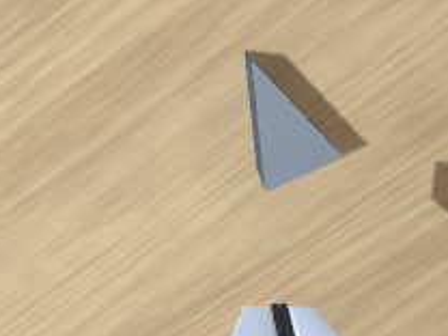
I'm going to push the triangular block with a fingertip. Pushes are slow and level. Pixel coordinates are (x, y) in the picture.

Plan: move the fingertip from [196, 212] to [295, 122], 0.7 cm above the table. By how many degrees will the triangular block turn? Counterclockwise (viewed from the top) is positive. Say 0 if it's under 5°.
56
